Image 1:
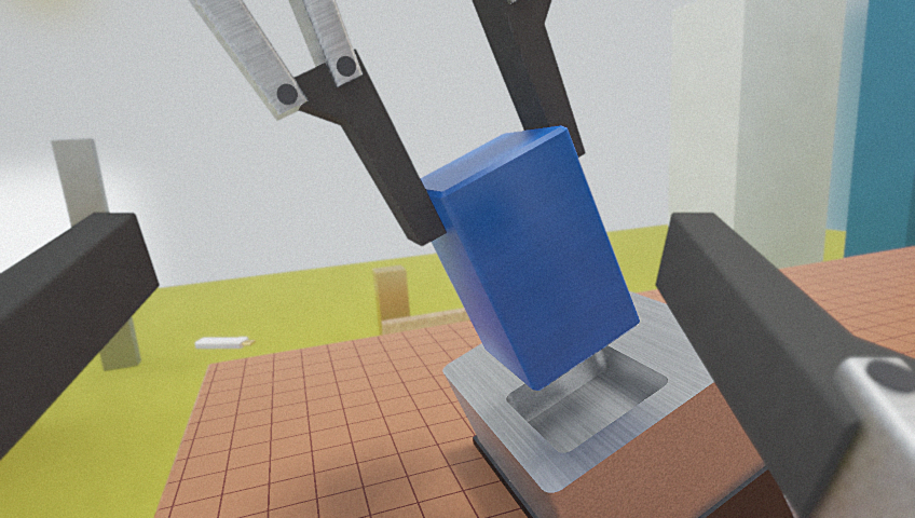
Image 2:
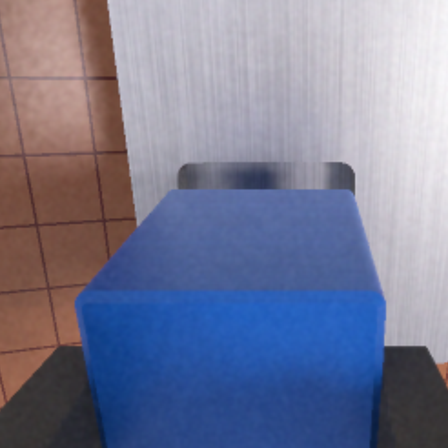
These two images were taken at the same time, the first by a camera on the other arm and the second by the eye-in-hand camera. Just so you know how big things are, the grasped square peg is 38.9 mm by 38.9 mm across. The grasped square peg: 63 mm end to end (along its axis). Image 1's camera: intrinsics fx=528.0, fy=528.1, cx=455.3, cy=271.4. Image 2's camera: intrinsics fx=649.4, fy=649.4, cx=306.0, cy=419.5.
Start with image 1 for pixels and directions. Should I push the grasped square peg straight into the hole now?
Yes. It's lined up and straight, so slide it straight in.
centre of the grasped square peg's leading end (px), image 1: (557, 338)
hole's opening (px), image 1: (580, 389)
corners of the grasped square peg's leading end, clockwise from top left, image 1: (488, 349), (572, 296), (638, 324), (538, 391)
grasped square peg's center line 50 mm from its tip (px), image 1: (496, 200)
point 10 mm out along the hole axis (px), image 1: (570, 365)
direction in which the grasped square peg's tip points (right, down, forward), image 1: [0.42, 0.85, 0.32]
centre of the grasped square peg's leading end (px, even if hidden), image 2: (263, 279)
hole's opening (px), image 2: (268, 251)
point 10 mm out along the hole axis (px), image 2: (266, 264)
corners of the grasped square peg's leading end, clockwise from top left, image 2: (171, 193), (349, 193), (343, 355), (188, 355)
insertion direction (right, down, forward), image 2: [-0.01, -0.51, 0.86]
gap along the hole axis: 21.4 mm
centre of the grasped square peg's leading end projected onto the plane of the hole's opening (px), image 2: (267, 251)
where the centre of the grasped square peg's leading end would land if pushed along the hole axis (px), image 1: (580, 390)
